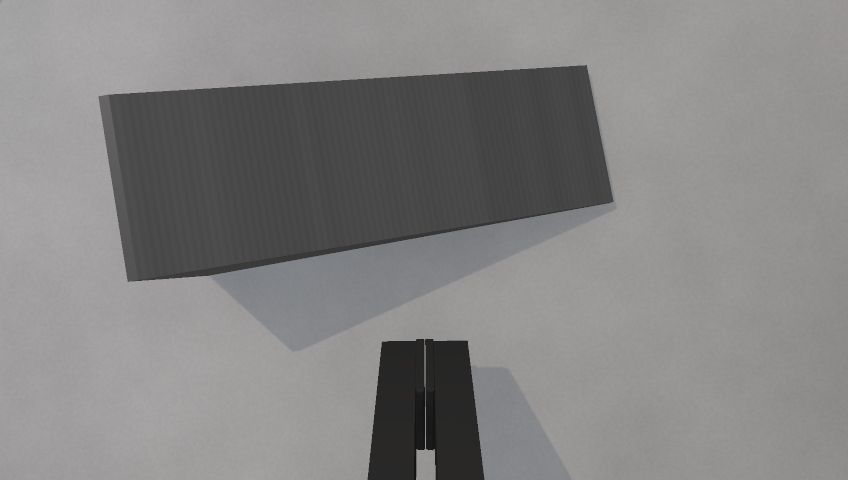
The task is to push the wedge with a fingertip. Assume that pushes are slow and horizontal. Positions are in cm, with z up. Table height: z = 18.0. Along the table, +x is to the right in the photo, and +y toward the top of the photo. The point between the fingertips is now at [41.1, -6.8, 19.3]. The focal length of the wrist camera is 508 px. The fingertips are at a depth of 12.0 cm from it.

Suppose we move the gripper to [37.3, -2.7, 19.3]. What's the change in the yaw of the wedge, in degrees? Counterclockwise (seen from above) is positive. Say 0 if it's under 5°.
-16
